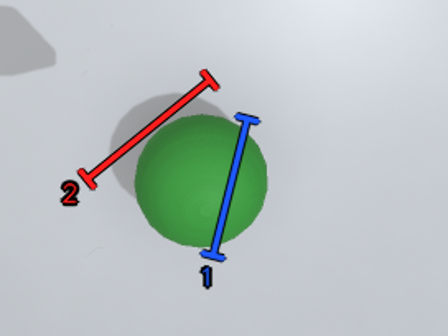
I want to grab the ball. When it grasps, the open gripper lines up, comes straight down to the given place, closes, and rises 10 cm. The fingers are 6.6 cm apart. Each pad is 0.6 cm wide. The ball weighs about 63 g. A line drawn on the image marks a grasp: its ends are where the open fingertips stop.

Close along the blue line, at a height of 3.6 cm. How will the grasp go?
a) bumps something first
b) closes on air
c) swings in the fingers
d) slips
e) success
e
